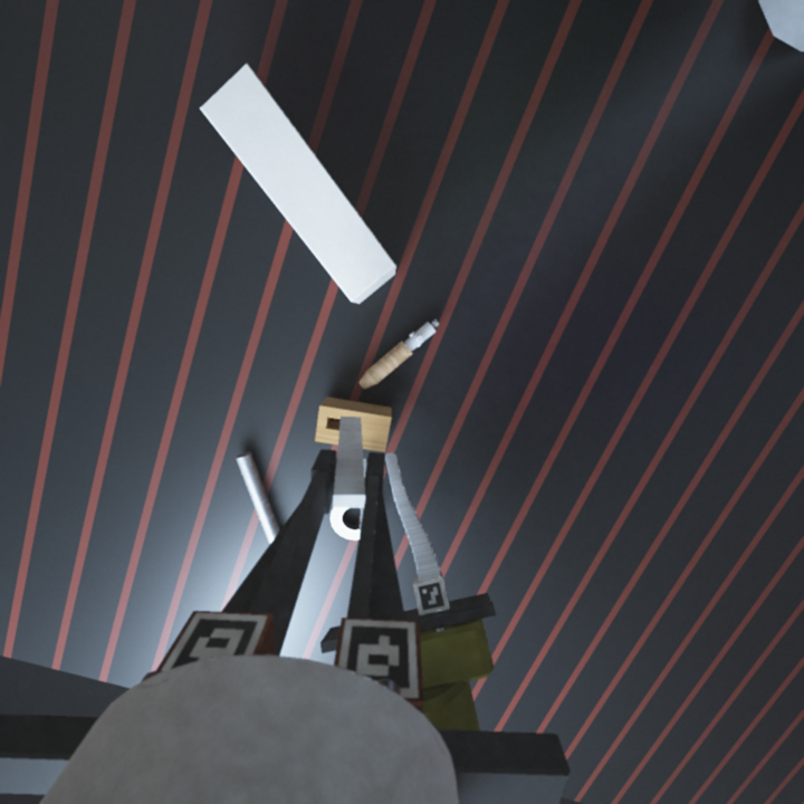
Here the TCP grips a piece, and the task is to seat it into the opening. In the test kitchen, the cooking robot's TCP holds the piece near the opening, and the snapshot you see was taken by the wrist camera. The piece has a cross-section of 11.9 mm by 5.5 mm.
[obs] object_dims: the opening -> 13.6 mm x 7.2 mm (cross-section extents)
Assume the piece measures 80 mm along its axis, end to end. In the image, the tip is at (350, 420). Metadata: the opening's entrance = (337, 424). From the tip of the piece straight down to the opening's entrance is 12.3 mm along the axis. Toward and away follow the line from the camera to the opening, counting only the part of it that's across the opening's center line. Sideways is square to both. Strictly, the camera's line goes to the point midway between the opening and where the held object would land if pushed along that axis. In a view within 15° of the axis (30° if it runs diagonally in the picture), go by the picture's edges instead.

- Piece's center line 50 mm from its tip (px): (349, 462)
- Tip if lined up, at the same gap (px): (334, 430)
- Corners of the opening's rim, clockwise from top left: (327, 417), (349, 420), (347, 431), (326, 427)

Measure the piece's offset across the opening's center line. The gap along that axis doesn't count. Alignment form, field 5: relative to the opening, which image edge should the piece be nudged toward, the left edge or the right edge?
Left edge

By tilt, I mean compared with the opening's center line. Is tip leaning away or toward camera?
toward

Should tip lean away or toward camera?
away
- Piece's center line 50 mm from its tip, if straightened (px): (338, 453)
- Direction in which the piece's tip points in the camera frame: [-0.13, -0.32, 0.94]

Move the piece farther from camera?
Yes

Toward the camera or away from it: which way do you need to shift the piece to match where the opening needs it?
Away
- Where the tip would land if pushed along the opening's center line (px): (352, 415)

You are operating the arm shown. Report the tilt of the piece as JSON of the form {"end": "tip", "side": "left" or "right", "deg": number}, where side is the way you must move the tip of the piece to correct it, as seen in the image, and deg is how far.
{"end": "tip", "side": "right", "deg": 7}

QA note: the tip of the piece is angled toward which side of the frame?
Left
